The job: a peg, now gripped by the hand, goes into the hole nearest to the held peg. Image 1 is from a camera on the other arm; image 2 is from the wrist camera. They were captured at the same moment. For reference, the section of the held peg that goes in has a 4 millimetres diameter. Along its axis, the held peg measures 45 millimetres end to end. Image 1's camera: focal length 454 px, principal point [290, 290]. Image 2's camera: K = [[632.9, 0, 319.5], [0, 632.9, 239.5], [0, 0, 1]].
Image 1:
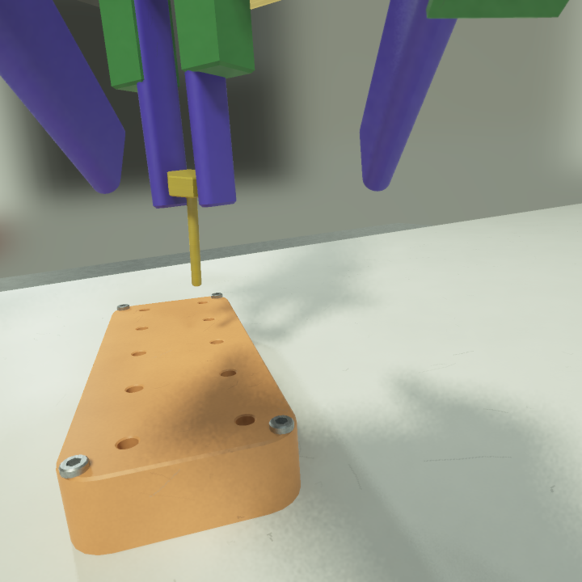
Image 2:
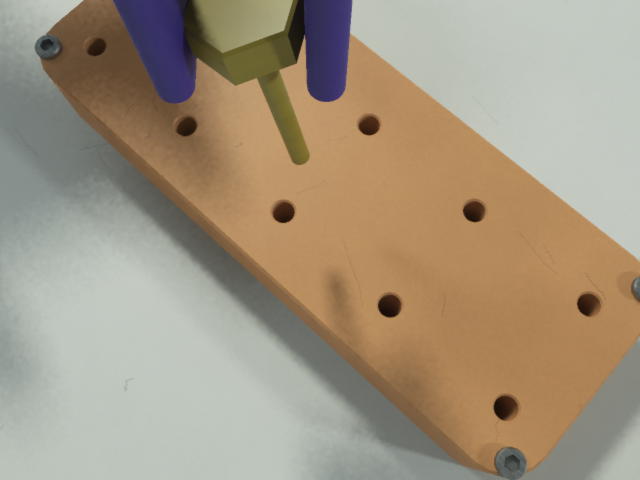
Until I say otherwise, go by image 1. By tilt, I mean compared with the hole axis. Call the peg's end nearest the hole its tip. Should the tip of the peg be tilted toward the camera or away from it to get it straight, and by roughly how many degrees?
Toward the camera, 11°

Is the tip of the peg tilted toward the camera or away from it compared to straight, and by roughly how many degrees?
Away from the camera, 11°

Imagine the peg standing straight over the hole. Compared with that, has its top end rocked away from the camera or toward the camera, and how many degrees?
Toward the camera, 11 degrees.

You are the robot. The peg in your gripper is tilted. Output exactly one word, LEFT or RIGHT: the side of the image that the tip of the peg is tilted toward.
LEFT

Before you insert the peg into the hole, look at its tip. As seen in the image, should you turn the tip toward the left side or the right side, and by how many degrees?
The right side, 3 degrees

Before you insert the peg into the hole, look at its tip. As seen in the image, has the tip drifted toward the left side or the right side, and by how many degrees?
The left side, 3 degrees

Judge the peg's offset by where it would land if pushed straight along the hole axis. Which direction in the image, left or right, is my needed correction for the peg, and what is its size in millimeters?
Right, 6 mm
